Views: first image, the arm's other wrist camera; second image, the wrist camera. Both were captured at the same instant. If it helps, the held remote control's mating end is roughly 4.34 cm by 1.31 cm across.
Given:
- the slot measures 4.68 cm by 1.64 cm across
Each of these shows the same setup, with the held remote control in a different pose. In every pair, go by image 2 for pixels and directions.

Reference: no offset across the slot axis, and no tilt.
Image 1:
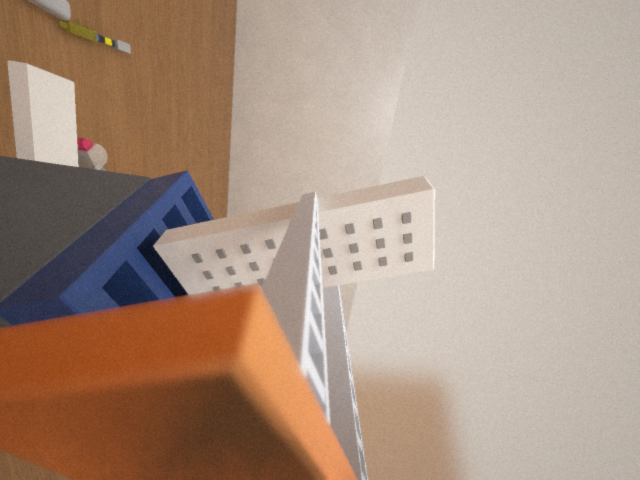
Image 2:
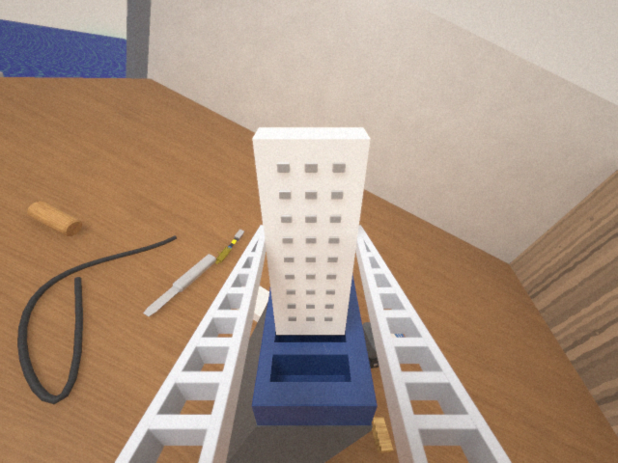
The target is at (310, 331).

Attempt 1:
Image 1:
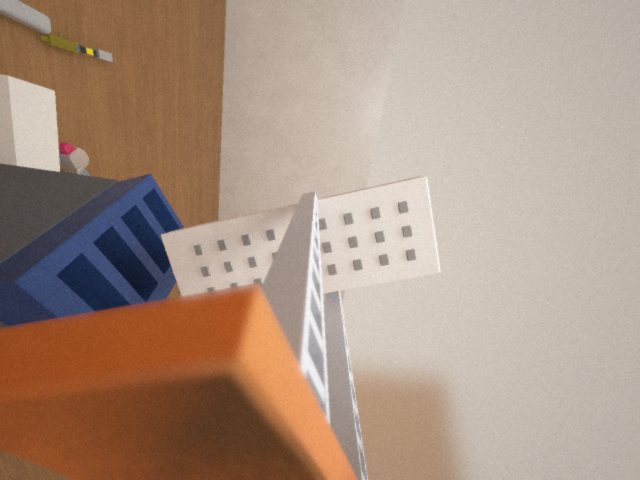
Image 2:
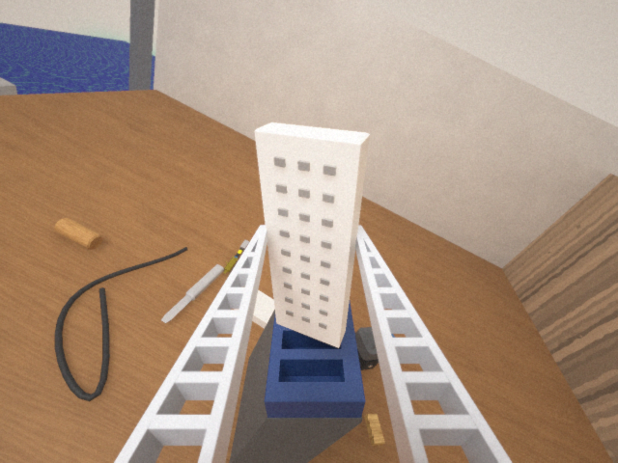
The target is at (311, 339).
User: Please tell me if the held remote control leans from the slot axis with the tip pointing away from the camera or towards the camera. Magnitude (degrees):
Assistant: towards, 1.0°
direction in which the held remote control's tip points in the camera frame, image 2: [0.00, 0.82, 0.57]

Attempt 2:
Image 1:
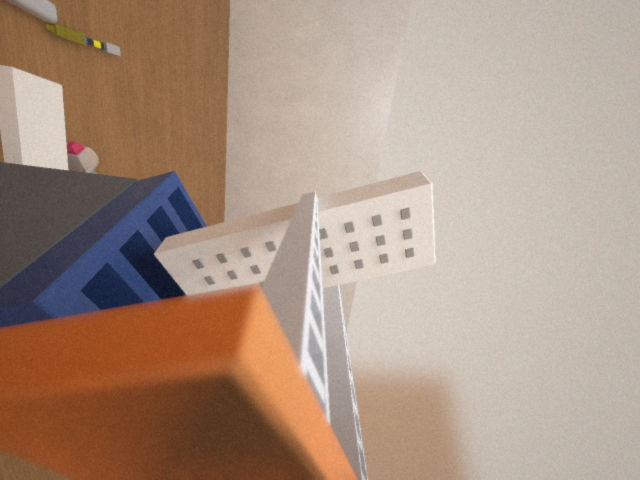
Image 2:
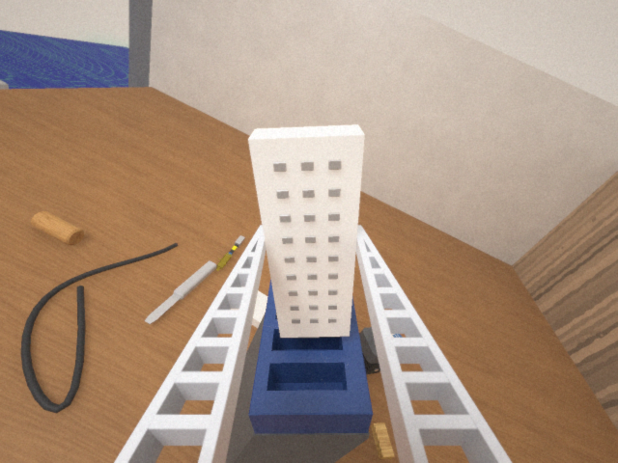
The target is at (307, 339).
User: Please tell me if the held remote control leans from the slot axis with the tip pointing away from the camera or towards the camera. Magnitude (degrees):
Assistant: towards, 1.0°
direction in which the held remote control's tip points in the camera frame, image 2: [0.04, 0.83, 0.56]

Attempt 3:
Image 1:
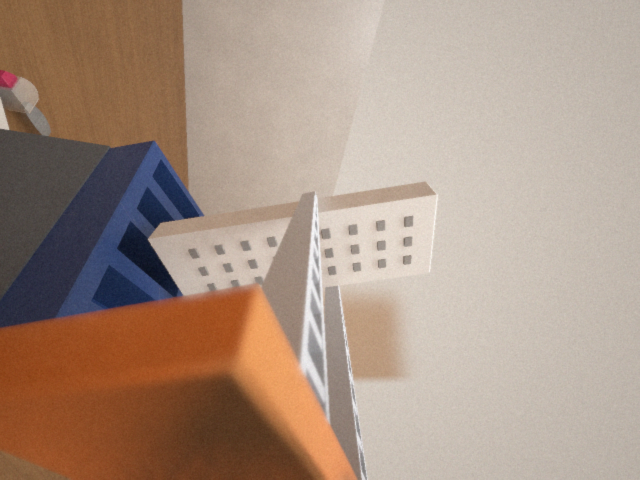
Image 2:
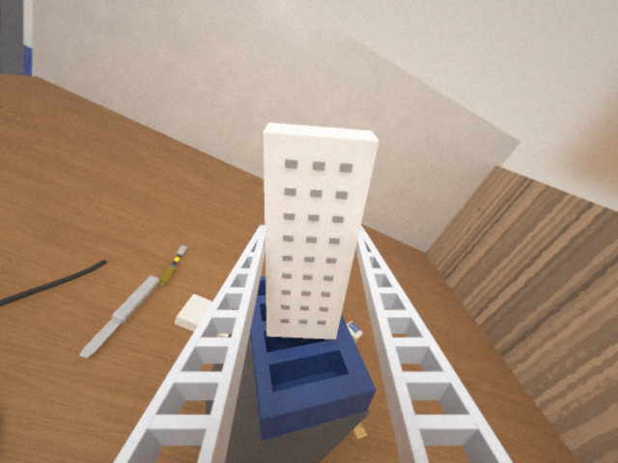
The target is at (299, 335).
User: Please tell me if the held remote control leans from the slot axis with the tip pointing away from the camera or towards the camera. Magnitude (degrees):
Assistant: 0.0°
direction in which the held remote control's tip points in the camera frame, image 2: [-0.08, 0.83, 0.55]
